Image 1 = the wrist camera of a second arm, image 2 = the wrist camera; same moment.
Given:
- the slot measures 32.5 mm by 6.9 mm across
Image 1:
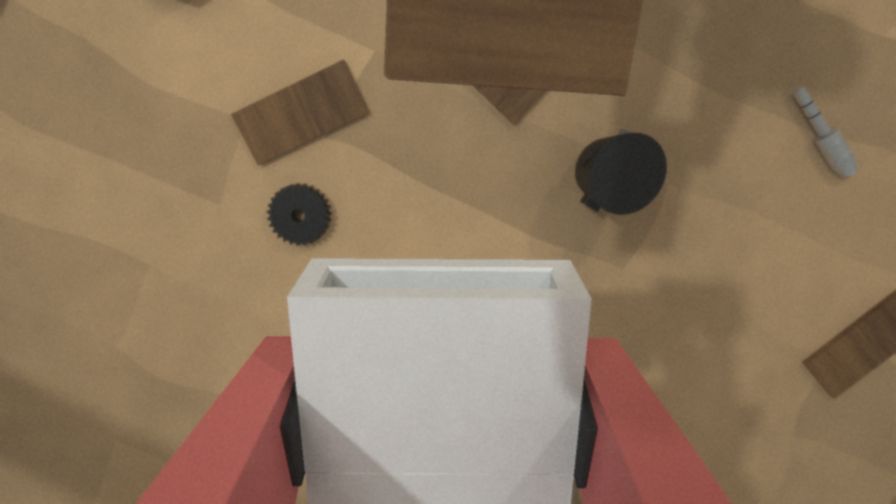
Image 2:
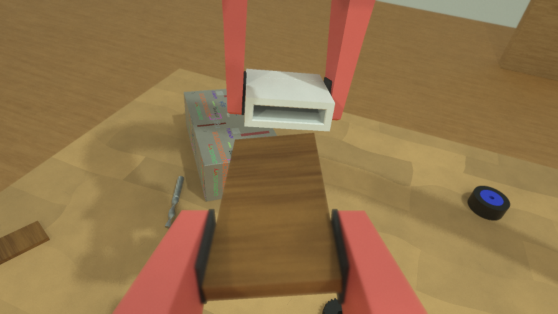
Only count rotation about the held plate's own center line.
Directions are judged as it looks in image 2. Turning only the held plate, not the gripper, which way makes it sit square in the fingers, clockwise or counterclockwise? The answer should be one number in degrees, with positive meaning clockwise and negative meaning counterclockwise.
6
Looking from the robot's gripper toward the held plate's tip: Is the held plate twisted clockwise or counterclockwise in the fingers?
counterclockwise
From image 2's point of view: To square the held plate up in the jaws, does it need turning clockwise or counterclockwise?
clockwise
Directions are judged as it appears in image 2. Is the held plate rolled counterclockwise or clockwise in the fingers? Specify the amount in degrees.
counterclockwise, 6 deg
